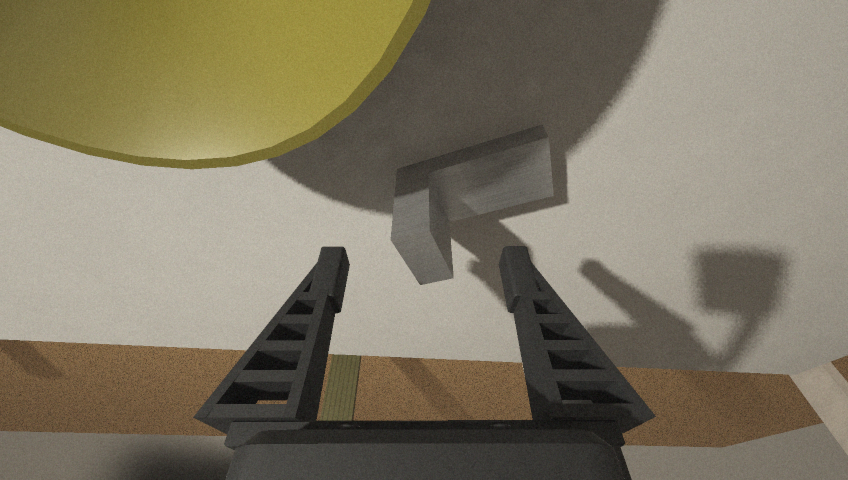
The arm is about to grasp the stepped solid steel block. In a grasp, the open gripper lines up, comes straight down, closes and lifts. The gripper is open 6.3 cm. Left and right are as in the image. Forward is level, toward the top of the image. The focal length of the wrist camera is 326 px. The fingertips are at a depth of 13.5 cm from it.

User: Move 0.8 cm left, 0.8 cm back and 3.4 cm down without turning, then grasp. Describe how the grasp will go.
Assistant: It's held firmly, and lifts cleanly.
